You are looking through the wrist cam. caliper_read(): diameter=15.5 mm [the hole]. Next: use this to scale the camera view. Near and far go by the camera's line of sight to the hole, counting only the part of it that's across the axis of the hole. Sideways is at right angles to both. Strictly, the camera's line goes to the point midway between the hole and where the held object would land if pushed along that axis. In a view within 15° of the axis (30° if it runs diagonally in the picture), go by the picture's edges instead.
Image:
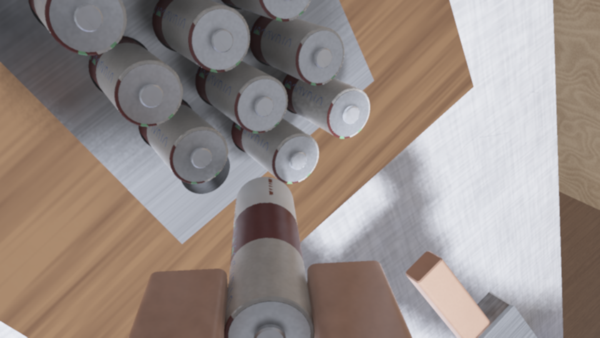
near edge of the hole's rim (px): (188, 153)
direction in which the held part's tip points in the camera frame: [-0.08, -0.35, 0.93]
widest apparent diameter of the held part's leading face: 57 px
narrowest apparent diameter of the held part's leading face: 52 px
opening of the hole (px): (205, 170)
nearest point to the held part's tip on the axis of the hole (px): (249, 216)

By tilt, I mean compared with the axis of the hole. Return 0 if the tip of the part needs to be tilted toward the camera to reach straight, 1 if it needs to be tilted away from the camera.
0

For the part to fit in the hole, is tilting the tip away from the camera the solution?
No

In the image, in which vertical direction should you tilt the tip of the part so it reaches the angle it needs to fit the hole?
Down

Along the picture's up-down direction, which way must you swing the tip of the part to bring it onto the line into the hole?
Downward
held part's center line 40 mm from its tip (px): (268, 298)
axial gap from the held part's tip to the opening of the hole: 29.8 mm
